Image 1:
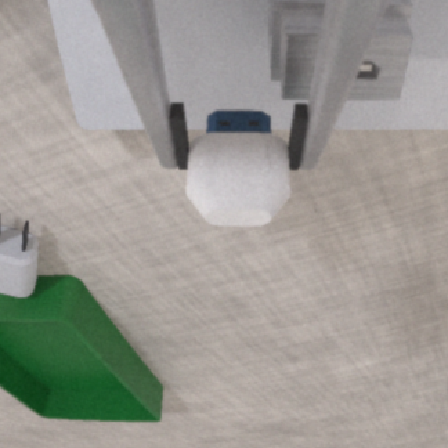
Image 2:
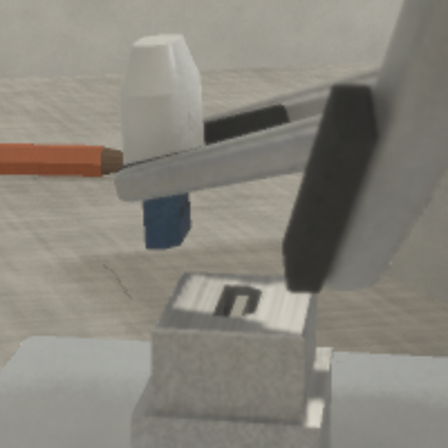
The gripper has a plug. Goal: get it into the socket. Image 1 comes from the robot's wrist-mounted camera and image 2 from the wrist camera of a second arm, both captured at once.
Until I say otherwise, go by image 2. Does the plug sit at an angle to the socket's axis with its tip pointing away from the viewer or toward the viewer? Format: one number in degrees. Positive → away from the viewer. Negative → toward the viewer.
-0.5

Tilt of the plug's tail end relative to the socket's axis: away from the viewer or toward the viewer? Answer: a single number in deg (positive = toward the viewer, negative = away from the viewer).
-0.5

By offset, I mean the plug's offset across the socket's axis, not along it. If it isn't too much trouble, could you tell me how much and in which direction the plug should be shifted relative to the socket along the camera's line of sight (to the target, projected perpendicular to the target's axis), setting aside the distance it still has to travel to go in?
24 mm toward the camera

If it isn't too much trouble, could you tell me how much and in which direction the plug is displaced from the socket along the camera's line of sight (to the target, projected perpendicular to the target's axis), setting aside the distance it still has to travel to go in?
24 mm away from the camera

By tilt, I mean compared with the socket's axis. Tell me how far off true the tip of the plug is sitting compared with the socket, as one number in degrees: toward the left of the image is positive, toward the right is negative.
-3.7°
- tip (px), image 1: (238, 116)
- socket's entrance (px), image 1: (346, 69)
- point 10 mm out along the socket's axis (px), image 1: (353, 99)
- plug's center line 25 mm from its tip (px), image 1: (238, 209)
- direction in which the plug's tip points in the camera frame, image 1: [0.00, -0.73, 0.68]
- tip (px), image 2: (170, 238)
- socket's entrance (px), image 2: (238, 301)
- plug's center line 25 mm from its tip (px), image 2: (158, 55)
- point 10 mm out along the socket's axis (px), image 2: (239, 221)
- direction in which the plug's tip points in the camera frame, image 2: [0.08, 0.98, 0.19]
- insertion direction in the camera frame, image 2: [0.02, 0.98, 0.20]
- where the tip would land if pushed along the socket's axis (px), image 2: (170, 252)
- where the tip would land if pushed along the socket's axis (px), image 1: (239, 110)
